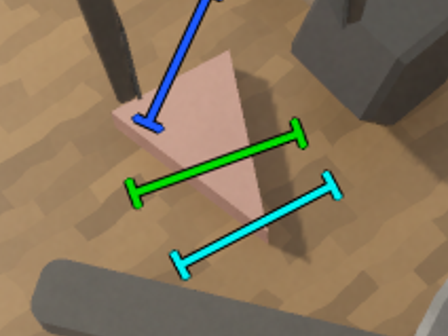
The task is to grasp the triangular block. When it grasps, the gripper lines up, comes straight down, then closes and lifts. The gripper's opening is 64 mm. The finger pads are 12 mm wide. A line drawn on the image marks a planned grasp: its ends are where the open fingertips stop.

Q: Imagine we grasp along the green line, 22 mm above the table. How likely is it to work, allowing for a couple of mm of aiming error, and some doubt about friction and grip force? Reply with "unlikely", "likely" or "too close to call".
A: unlikely
